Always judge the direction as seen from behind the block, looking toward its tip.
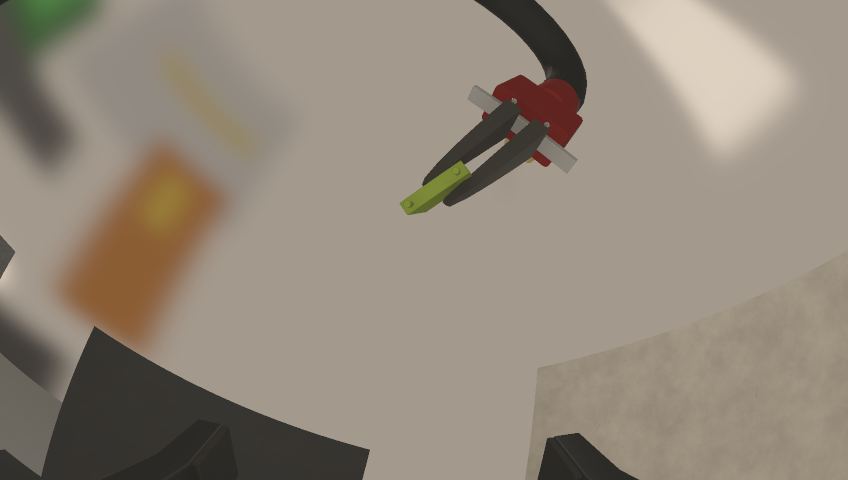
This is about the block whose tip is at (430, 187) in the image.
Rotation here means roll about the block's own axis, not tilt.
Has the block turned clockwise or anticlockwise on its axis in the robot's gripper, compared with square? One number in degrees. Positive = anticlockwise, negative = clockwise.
+17.3
